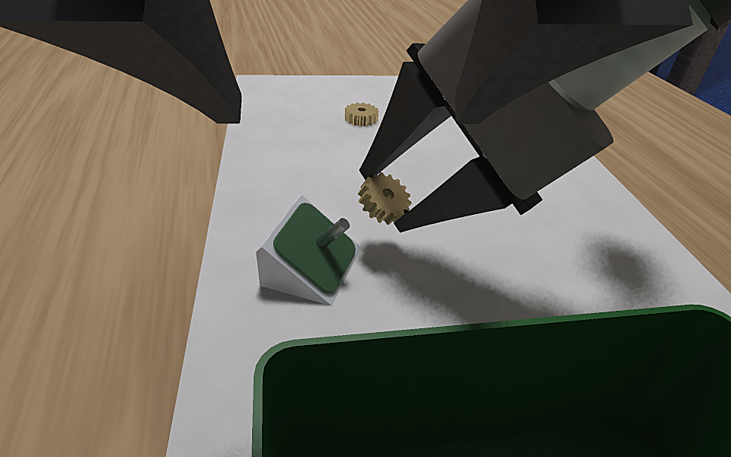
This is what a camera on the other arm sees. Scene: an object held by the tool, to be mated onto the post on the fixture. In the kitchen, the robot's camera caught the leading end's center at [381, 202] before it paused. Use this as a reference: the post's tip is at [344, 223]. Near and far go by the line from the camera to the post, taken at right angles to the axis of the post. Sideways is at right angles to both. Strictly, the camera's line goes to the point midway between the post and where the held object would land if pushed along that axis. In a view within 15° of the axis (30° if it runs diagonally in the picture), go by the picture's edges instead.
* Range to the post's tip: 26.1 cm
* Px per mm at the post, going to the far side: 1.2
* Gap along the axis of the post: 4.3 mm
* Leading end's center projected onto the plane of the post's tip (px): [376, 206]
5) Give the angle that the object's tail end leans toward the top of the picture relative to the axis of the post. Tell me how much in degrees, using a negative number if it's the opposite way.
7.8
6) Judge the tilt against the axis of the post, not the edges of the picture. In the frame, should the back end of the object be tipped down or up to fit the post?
down
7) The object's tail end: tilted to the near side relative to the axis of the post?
Yes
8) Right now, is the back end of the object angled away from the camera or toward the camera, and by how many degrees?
Toward the camera, 9.8 degrees
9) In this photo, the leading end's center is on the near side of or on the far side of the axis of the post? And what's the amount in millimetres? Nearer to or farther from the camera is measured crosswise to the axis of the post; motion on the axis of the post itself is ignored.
33.1 mm to the far side
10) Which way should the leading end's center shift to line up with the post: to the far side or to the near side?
Near side
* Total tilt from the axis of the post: 12.5 deg
